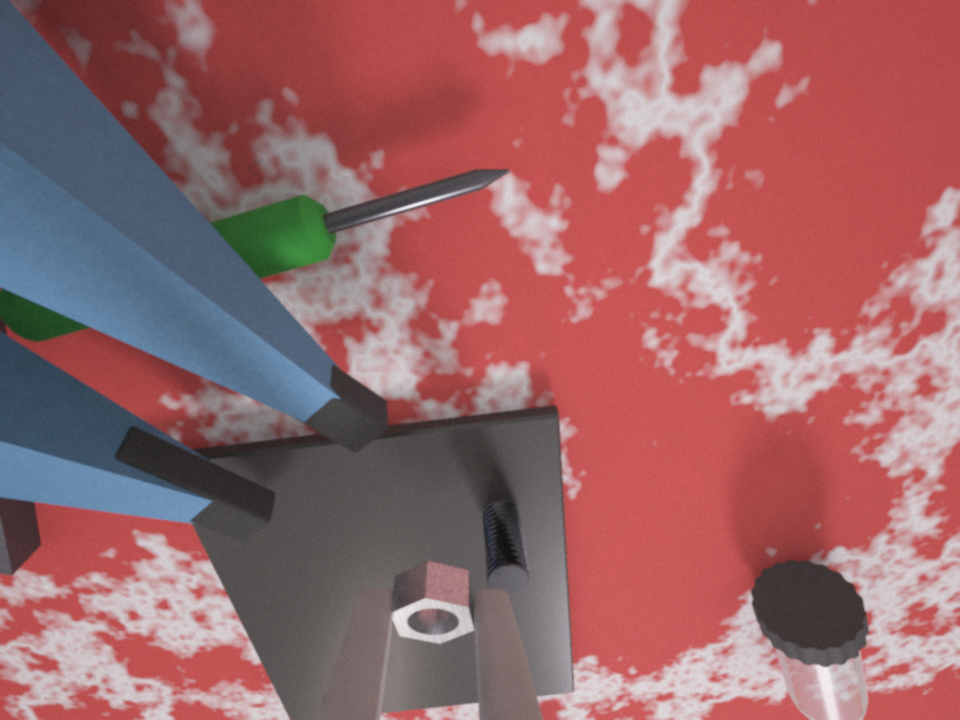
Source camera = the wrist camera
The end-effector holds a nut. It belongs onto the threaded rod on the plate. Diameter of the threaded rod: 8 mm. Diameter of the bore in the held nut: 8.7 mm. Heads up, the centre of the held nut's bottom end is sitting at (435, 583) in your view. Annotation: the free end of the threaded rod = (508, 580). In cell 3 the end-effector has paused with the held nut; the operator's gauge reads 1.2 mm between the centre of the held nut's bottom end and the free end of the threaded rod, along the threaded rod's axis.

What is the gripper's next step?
Swing the nut's tail end 9° toward the camera, pivoting on its leading end. Move the nut 13.1 mm right and 1.5 mm away from the camera. Then push it straight on.

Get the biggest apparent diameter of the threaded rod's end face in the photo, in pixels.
42 px

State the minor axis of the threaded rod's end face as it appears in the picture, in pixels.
29 px

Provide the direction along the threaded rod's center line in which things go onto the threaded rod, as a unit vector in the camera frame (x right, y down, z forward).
[-0.03, -0.45, 0.89]

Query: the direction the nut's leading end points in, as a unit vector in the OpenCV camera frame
[-0.02, -0.58, 0.81]

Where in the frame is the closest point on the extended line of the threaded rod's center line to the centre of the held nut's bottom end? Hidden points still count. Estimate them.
(508, 586)

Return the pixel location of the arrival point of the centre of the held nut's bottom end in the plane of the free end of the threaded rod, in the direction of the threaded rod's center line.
(435, 577)

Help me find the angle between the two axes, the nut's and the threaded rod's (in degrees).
9°
